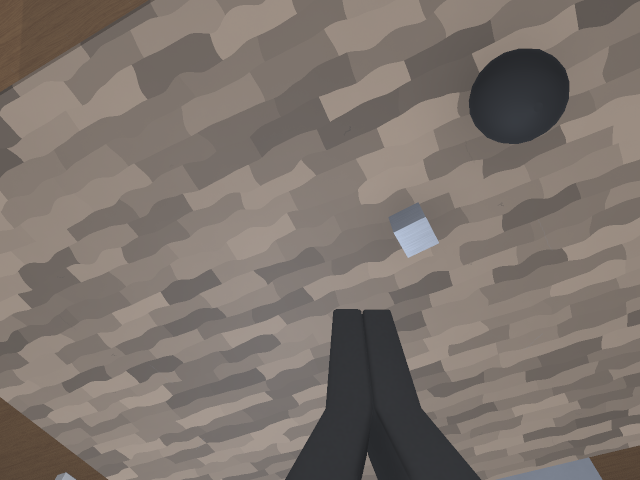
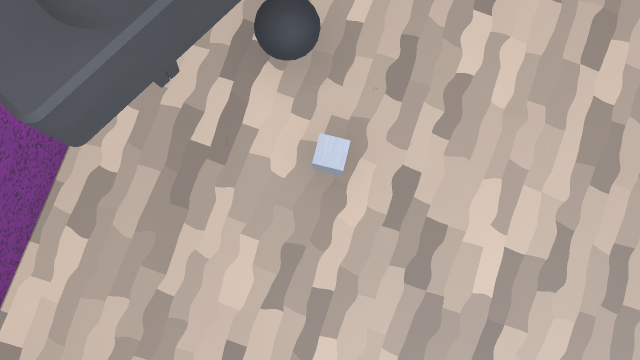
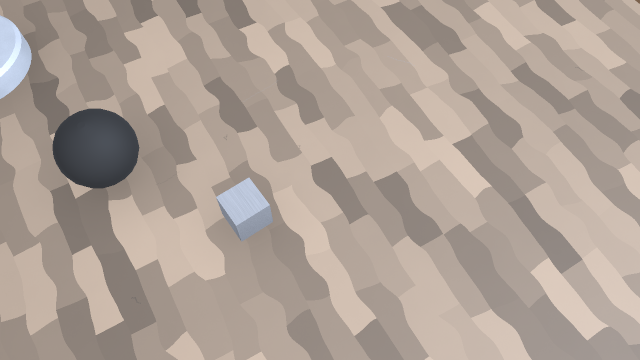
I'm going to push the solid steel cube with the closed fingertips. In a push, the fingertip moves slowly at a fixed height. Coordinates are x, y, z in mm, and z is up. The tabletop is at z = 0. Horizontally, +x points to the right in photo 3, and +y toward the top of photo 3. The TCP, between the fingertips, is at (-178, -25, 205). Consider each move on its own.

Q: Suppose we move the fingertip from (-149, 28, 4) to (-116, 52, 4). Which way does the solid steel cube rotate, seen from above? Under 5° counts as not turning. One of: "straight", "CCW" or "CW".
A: CW

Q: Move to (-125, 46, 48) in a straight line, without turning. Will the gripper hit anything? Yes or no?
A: No

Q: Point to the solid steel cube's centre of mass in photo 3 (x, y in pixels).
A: (245, 209)

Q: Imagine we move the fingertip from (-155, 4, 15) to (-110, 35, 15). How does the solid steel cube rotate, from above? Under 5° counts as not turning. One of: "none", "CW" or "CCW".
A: CCW

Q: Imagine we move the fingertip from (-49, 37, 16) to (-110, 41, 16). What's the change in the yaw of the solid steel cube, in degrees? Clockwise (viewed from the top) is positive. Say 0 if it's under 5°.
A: 10

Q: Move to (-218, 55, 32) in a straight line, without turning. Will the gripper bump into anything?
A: Yes.
